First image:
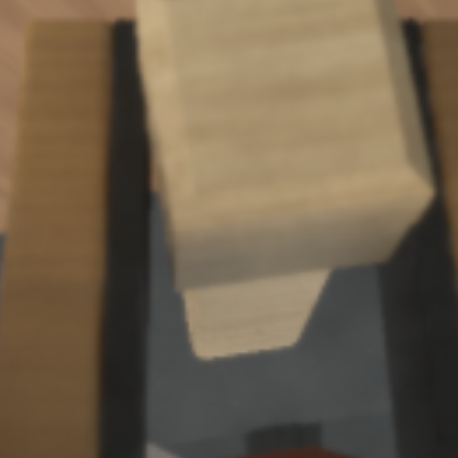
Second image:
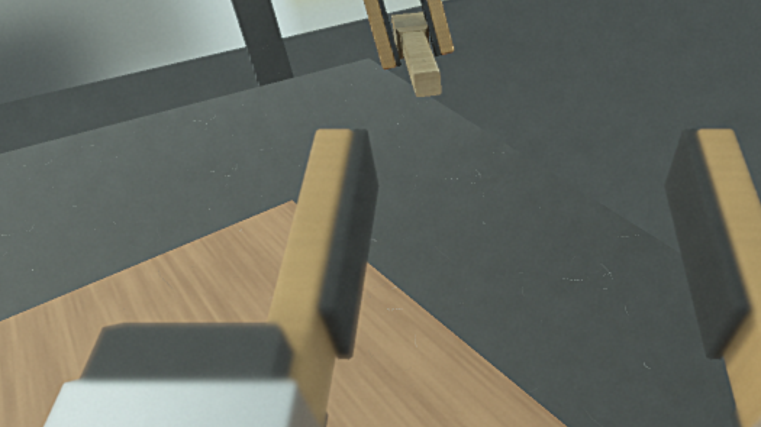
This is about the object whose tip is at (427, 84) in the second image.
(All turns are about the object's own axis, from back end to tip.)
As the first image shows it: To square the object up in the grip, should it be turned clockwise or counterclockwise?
clockwise
